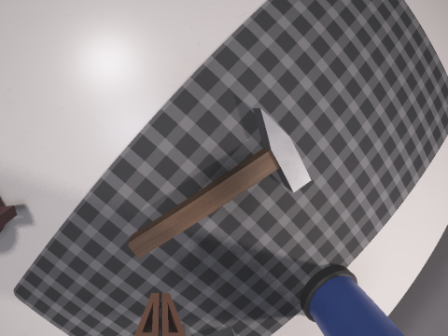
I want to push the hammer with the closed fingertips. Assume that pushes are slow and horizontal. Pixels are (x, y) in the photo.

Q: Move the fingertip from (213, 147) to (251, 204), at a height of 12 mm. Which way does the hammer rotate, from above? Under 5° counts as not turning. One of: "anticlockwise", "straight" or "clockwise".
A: anticlockwise
